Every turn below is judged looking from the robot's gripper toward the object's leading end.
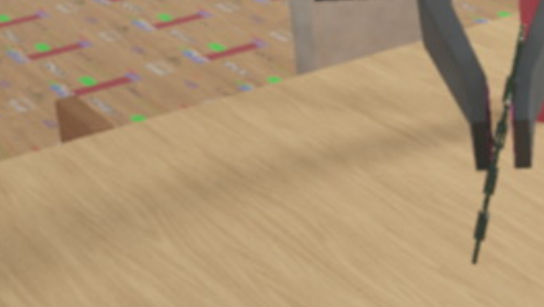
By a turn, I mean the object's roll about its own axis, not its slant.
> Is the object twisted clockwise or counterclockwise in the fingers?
counterclockwise
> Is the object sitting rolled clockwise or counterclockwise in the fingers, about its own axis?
counterclockwise
